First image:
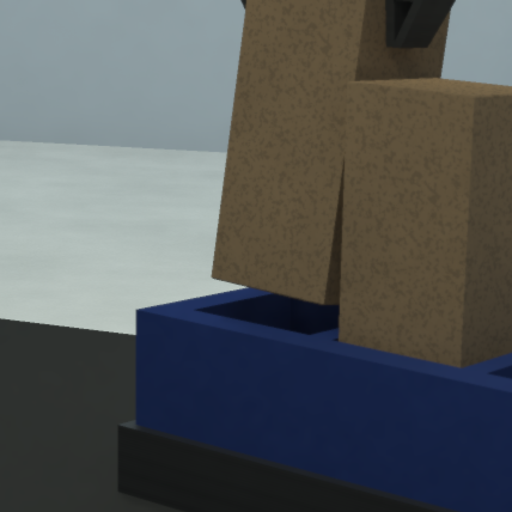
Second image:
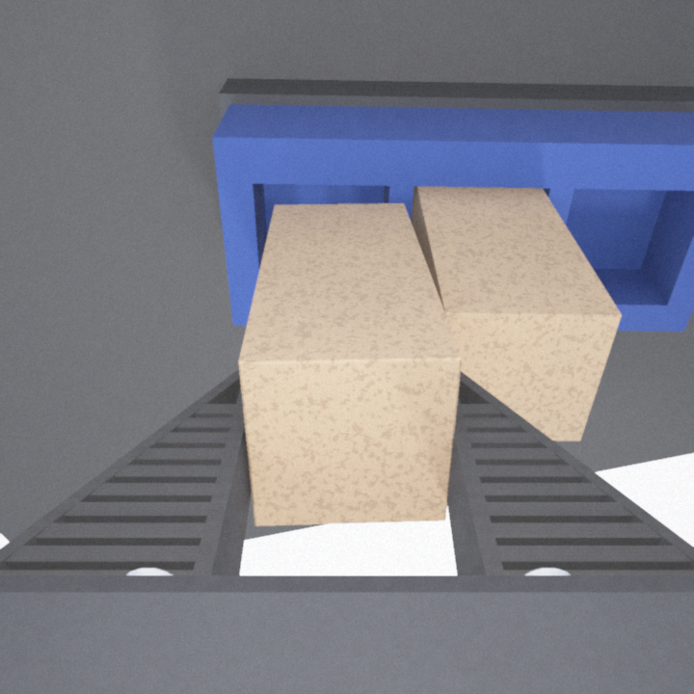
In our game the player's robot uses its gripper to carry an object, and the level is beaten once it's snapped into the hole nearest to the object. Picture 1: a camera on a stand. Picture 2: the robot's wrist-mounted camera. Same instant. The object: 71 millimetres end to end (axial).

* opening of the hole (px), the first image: [299, 311]
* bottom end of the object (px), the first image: [311, 290]
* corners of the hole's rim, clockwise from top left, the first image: [192, 309], [291, 289], [403, 312], [309, 335]
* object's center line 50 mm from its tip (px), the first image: [343, 58]
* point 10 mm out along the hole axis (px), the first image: [301, 266]
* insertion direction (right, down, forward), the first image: [-0.06, 0.97, 0.23]
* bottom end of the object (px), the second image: [339, 263]
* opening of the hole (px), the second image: [321, 246]
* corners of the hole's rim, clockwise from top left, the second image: [252, 183], [389, 185], [383, 301], [261, 299]
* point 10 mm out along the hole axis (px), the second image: [320, 265]
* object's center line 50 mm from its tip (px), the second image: [346, 371]
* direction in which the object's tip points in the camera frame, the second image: [-0.03, -0.48, 0.87]
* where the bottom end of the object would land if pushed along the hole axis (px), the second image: [340, 253]
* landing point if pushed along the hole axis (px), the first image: [310, 315]
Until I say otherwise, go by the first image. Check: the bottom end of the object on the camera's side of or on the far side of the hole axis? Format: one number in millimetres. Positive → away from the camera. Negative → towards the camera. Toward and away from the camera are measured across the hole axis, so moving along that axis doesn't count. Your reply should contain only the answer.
-4
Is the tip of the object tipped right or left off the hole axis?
left
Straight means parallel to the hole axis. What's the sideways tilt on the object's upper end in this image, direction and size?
Right, 6°
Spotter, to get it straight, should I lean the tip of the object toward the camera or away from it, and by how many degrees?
Away from the camera, 4°
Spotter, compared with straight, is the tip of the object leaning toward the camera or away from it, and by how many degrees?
Toward the camera, 4°
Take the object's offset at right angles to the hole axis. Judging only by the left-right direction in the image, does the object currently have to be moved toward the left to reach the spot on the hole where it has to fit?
Yes
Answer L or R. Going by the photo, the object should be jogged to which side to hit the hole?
L
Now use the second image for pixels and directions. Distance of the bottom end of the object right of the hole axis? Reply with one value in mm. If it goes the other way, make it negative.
5
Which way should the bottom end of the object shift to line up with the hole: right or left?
left
